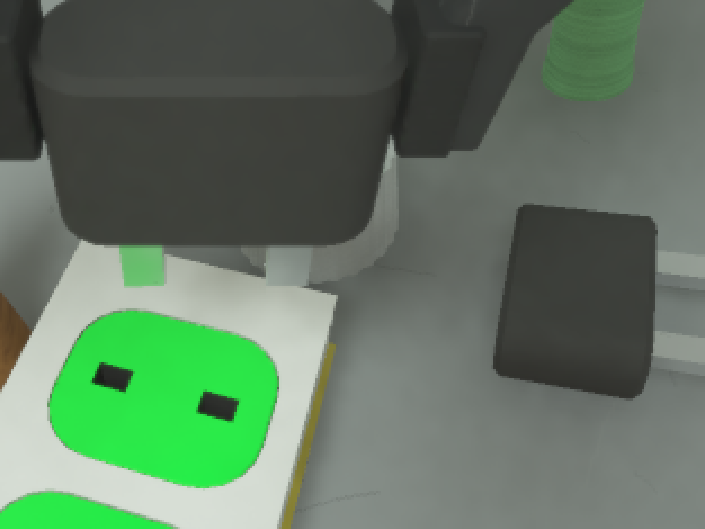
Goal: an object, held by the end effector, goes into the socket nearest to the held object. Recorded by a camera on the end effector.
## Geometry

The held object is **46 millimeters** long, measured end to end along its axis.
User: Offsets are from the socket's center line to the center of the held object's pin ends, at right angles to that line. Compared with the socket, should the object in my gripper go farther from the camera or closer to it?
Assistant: It should go farther from the camera.
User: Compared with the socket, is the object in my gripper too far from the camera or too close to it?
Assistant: It's too close to the camera.
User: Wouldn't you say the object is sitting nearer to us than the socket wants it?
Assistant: Yes
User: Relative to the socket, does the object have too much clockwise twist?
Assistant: No.
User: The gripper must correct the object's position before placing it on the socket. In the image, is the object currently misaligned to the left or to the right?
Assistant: To the right
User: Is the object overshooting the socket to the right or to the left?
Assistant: right
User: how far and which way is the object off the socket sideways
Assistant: 9.9 mm right
